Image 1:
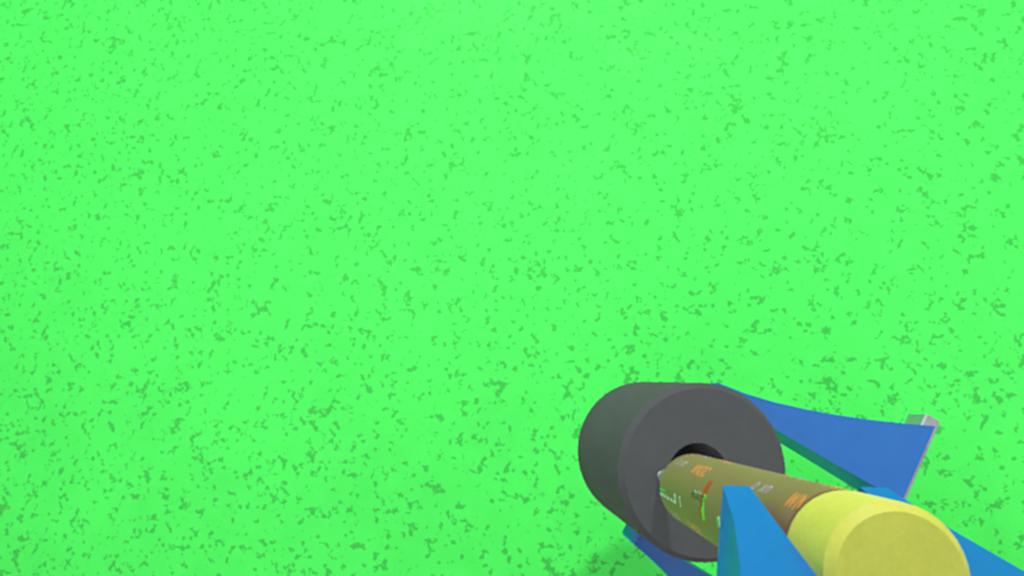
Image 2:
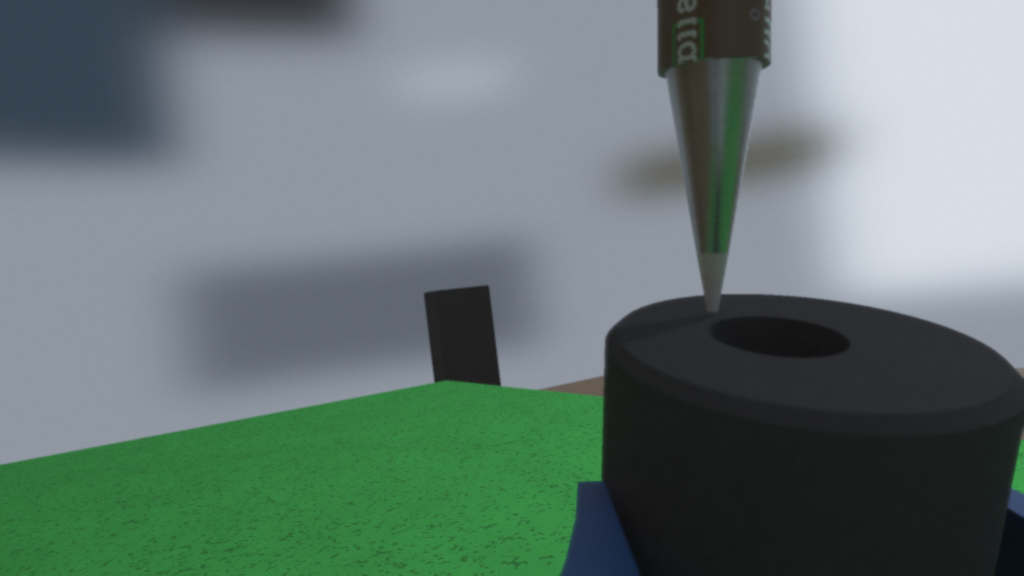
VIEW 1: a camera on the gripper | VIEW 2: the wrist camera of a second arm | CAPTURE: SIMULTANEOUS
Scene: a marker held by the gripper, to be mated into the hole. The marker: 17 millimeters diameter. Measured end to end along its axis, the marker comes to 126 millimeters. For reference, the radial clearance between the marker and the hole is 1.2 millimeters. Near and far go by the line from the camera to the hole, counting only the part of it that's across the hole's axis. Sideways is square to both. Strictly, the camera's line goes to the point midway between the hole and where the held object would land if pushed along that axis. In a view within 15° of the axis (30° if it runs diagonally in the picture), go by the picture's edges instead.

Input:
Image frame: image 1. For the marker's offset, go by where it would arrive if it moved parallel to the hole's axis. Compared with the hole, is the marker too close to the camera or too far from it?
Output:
Too close
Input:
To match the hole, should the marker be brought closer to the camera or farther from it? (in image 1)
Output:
Farther
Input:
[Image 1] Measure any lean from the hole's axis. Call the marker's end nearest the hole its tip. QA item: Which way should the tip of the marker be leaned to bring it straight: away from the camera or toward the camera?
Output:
The tip should be leaned 8° toward the camera.
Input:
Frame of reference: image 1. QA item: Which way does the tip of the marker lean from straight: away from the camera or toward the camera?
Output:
The tip leans 8° away from the camera.
